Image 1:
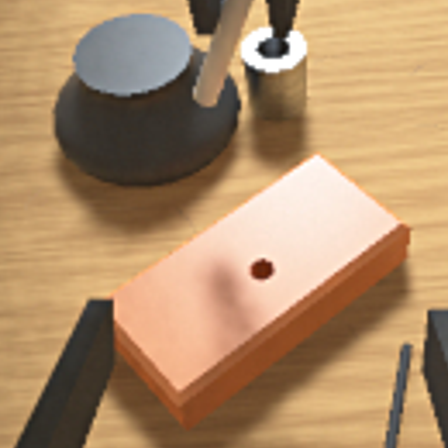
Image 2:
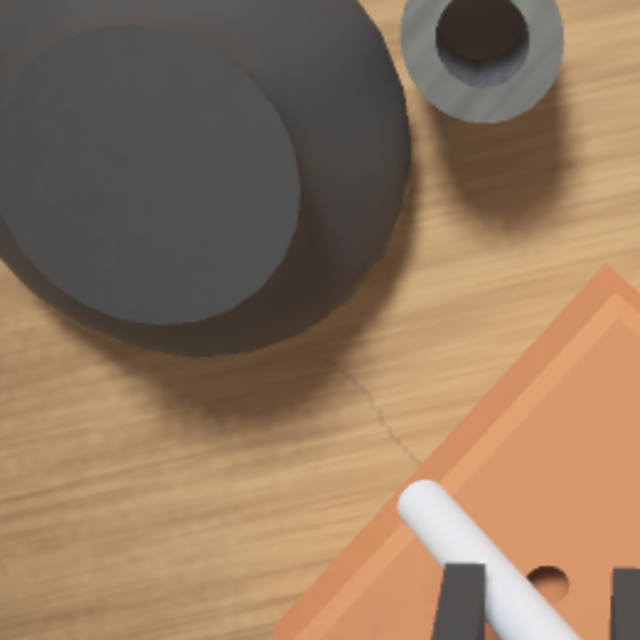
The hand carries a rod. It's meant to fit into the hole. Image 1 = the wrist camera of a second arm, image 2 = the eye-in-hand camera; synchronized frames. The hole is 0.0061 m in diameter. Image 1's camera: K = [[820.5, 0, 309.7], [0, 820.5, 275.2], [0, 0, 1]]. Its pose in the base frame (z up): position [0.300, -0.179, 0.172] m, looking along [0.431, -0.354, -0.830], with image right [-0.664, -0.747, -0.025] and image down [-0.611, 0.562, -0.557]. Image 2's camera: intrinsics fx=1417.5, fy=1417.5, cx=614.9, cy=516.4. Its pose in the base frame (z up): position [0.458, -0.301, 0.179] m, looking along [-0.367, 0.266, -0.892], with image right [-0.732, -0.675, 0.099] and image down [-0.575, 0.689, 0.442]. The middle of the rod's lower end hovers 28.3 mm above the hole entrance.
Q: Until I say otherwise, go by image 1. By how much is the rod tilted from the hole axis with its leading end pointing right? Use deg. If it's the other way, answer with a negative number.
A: -20.2
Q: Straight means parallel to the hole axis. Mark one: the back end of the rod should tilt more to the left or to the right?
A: left
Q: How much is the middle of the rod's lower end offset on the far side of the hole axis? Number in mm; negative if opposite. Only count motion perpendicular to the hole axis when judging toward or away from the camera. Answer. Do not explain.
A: 29.2
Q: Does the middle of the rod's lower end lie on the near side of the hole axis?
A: No
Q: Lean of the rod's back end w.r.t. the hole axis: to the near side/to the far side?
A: Near side
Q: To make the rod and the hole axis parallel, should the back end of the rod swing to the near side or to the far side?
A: Far side
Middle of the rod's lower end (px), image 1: (205, 96)
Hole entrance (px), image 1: (261, 269)
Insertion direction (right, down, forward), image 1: [0.03, 0.56, 0.83]
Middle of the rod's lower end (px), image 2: (422, 503)
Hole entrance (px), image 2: (546, 585)
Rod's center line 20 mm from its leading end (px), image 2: (495, 587)
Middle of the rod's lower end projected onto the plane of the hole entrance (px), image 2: (427, 404)
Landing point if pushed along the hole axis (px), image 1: (220, 179)
